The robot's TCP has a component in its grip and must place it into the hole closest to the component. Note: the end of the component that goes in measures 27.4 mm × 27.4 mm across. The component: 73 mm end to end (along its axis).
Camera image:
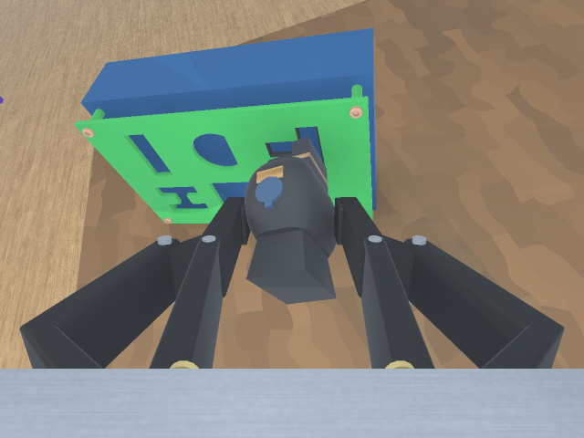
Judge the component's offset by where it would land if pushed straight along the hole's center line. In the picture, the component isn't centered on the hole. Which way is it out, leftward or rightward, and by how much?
Rightward, 1.0 mm

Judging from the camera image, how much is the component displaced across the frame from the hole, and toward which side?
1.0 mm toward the right

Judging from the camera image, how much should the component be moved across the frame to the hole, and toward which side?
1.0 mm toward the left

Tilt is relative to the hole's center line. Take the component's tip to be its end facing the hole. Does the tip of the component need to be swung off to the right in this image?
Yes.

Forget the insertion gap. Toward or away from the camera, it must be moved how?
Toward the camera

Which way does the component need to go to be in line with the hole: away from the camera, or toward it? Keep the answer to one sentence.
It needs to go toward the camera.

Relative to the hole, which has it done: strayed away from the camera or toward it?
away

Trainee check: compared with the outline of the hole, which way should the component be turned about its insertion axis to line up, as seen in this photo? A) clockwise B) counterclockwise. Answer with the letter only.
A

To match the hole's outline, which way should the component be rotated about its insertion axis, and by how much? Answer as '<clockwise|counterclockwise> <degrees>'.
clockwise 11

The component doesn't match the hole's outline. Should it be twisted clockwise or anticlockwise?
clockwise

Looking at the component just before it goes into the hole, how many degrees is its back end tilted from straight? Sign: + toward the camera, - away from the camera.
-2°

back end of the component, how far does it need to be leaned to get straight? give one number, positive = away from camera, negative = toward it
-2°

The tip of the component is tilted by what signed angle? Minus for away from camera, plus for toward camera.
+2°
